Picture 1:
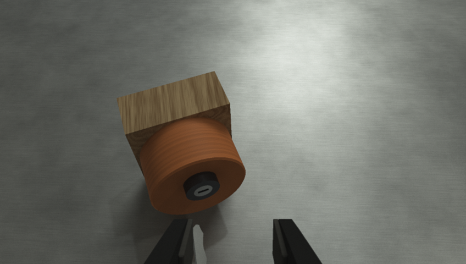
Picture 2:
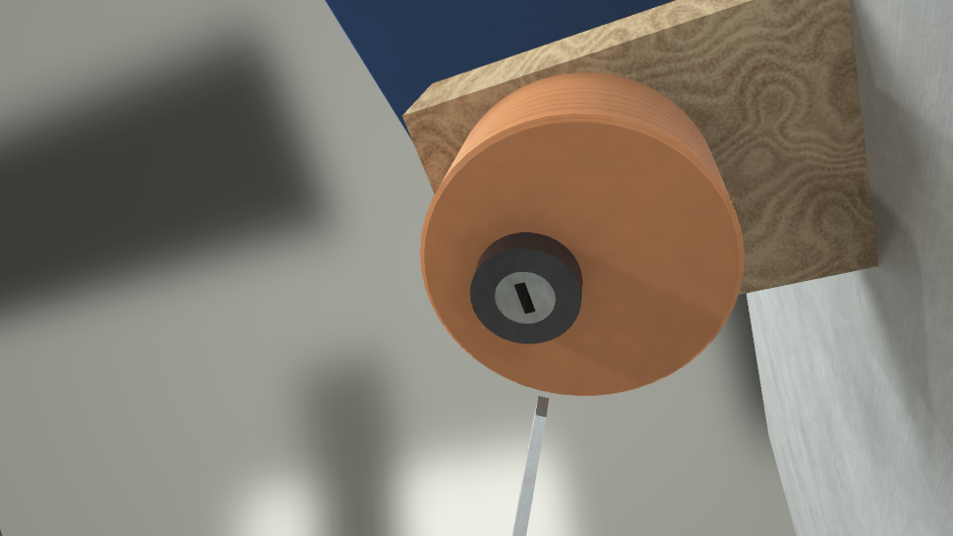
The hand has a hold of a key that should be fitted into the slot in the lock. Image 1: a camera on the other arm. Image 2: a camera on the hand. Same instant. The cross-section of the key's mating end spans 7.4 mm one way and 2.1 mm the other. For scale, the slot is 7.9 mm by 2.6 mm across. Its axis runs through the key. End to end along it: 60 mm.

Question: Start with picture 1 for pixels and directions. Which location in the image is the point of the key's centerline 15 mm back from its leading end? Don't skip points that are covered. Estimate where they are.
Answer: (199, 246)
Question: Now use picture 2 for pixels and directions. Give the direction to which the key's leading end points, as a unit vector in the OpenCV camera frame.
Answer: [0.21, -0.63, 0.74]
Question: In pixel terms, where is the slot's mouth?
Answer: (524, 298)
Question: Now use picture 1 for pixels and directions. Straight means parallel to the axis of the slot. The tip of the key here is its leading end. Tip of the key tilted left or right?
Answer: Right
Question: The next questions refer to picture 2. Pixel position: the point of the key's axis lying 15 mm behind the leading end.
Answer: (531, 465)
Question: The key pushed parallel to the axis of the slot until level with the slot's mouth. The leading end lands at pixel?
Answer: (550, 337)
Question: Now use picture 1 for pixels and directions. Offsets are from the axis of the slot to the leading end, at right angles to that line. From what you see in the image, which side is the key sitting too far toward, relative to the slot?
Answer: The left
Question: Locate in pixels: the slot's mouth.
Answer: (203, 190)
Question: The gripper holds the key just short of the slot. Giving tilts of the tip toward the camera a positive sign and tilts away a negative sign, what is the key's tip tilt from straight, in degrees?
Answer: -7°
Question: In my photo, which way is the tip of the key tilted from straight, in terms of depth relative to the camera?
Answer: Away from the camera
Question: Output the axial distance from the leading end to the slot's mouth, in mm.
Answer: 21.7 mm
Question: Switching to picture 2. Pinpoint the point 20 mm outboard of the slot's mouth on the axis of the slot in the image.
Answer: (514, 351)
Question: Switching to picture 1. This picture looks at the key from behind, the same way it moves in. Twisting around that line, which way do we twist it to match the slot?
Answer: Counterclockwise.
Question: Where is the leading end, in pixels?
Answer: (196, 225)
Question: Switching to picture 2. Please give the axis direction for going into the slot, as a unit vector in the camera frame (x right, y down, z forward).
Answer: [0.16, -0.48, 0.86]
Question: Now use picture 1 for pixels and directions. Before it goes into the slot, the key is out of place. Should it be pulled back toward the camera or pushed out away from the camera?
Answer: Pulled back
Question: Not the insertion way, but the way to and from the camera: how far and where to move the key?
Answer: 1.9 mm closer to the camera
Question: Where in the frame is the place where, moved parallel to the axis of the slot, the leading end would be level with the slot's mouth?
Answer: (187, 197)
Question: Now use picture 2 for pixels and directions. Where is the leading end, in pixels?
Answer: (542, 400)
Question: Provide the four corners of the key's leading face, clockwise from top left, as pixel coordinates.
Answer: (538, 395), (549, 398), (547, 405), (536, 402)
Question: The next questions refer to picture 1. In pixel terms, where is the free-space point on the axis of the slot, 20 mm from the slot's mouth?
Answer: (212, 216)
